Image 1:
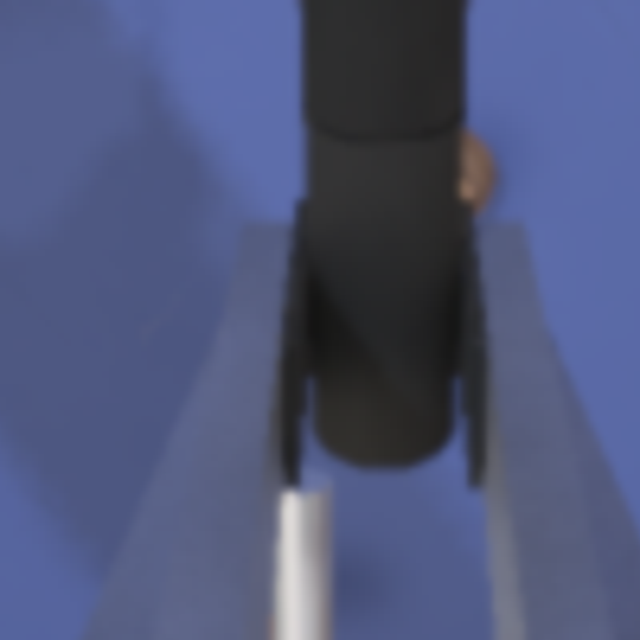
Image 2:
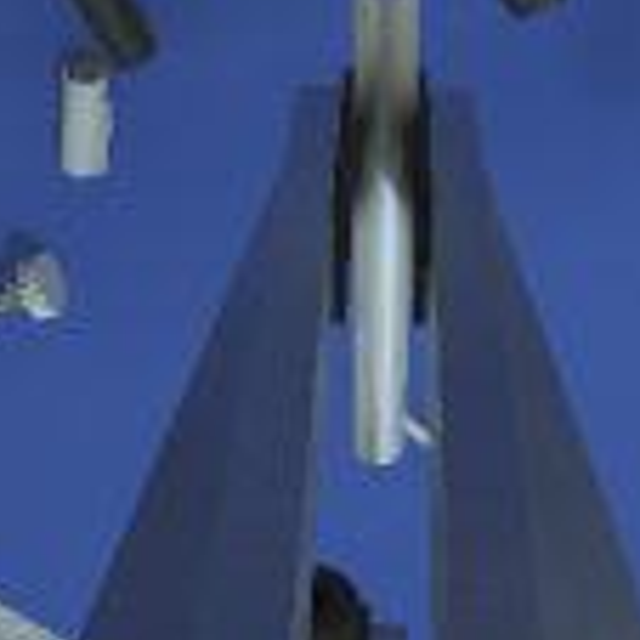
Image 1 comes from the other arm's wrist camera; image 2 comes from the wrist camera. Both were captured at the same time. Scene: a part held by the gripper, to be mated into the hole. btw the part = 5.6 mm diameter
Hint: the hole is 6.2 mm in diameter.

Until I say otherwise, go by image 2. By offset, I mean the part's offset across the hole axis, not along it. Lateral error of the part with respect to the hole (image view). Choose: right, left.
Right

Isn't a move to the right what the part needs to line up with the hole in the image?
No

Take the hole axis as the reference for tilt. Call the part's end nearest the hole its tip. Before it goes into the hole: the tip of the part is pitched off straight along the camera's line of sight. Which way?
Away from the lens

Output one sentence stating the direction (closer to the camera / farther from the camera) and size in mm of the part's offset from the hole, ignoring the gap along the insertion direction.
The part is 8.4 mm farther from the camera.

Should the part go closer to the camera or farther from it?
Closer

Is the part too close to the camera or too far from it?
Too far
